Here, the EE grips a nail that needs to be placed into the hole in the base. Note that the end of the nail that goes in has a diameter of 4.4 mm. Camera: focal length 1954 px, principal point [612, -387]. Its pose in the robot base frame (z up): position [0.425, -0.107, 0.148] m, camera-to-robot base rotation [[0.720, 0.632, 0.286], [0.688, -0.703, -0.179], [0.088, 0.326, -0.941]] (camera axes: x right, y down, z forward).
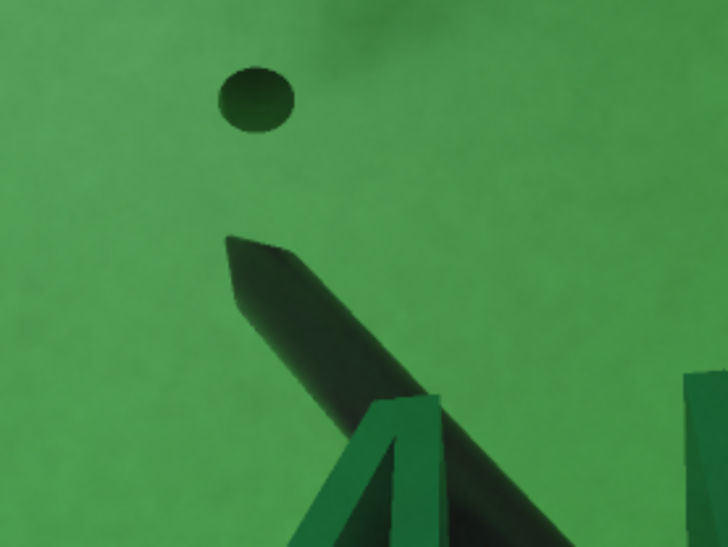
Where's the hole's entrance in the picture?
[256, 100]

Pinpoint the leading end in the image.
[229, 240]

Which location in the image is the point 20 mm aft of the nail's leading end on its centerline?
[364, 390]

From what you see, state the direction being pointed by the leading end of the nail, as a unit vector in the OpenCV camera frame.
[-0.52, -0.12, 0.85]

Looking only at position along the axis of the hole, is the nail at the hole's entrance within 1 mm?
no

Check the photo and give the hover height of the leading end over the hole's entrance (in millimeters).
11.0

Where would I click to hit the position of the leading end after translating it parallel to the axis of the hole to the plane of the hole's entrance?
[245, 136]

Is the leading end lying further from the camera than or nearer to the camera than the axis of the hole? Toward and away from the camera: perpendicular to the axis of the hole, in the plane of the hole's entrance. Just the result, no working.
further

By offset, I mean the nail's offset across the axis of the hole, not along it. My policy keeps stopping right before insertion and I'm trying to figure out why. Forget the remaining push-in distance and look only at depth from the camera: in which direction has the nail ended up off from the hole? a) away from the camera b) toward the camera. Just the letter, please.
a

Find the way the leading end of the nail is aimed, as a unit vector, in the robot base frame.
[-0.21, -0.42, -0.88]

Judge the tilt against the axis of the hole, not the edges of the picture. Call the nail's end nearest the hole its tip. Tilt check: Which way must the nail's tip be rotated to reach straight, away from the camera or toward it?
The tip must be rotated 15.2° toward the camera.

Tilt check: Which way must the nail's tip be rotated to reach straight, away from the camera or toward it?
The tip must be rotated 15.2° toward the camera.

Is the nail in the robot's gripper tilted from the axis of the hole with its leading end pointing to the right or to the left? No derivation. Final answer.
left

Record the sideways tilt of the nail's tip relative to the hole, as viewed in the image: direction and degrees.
Left, 24.0°

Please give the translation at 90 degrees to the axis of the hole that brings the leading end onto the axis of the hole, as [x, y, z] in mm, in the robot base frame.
[-1.3, 2.6, 0.0]

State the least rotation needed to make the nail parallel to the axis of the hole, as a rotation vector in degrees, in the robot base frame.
[25, -13, 0]

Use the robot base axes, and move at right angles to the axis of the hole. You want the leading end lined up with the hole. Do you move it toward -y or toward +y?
+y

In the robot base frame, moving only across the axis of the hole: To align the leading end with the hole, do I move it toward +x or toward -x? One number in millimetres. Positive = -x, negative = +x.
1.3
